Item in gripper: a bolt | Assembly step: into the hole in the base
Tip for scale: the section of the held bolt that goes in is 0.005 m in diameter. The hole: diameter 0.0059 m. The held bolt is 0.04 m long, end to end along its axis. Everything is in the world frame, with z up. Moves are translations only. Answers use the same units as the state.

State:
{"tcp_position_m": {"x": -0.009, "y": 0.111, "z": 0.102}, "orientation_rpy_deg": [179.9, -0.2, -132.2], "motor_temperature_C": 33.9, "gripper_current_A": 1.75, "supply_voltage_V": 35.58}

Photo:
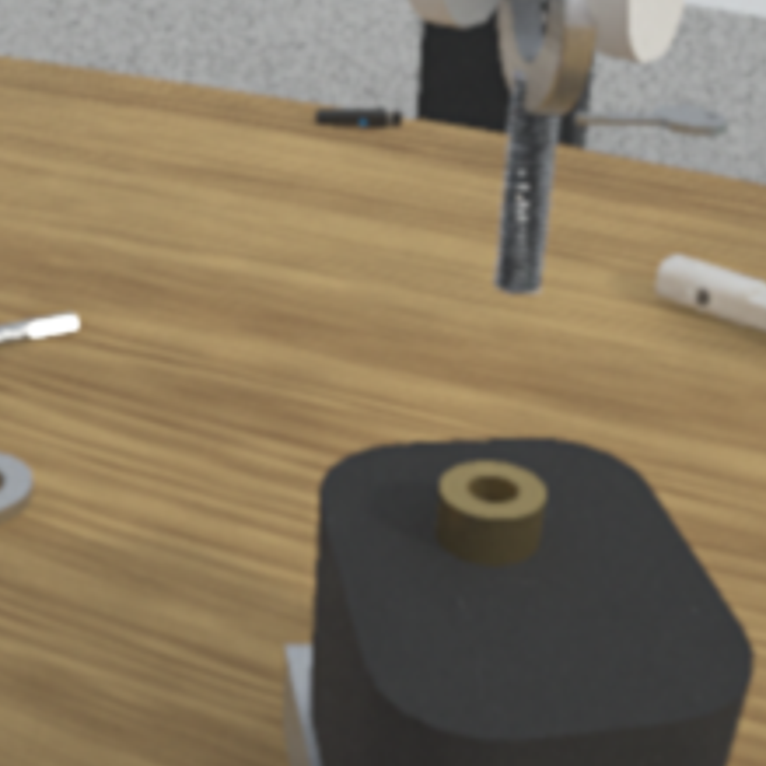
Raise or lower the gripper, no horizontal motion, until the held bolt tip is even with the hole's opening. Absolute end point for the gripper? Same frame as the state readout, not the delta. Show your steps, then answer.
Now at {"x": -0.009, "y": 0.111, "z": 0.102}
Move by {"x": 0.000, "y": 0.000, "z": -0.024}
x: -0.009 + 0.000 = -0.009
y: 0.111 + 0.000 = 0.111
z: 0.102 - 0.024 = 0.078
=> {"x": -0.009, "y": 0.111, "z": 0.078}
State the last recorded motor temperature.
33.9 C
